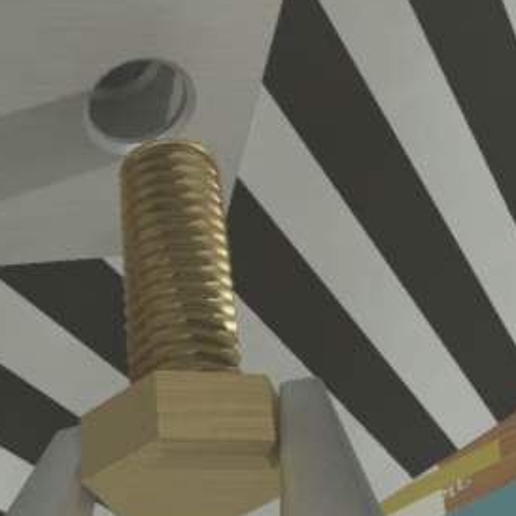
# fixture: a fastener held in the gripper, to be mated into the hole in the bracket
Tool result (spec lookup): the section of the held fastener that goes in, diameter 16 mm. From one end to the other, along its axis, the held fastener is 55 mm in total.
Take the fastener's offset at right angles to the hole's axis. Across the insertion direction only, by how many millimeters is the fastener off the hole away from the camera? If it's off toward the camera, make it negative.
+3 mm

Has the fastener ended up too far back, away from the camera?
Yes

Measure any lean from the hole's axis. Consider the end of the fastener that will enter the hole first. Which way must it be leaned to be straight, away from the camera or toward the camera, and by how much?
Away from the camera, 5°

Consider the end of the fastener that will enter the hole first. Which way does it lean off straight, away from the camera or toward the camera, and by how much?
Toward the camera, 5°

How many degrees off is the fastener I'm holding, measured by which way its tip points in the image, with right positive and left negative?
17°

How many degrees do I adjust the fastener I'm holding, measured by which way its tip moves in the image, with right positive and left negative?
-17°

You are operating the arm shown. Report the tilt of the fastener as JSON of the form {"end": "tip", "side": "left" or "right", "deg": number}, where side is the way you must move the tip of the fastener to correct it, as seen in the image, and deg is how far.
{"end": "tip", "side": "left", "deg": 17}
